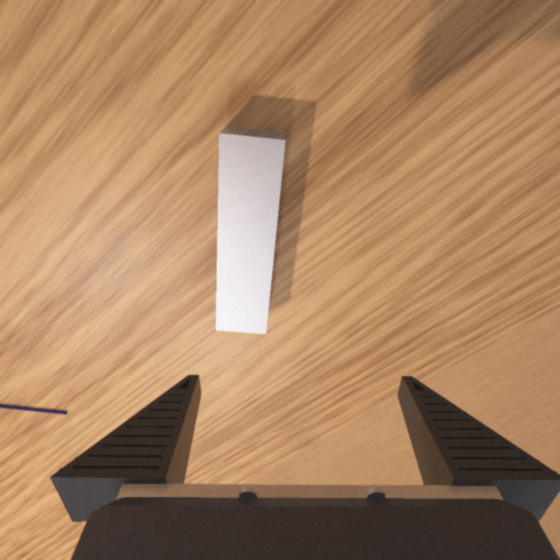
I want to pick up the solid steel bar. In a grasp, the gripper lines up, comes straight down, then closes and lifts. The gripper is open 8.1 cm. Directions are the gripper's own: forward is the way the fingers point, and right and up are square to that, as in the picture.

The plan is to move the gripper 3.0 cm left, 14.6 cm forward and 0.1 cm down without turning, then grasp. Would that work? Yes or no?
Yes

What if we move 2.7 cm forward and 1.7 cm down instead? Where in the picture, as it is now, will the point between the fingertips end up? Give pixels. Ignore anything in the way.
(296, 367)

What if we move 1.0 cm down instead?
(299, 402)
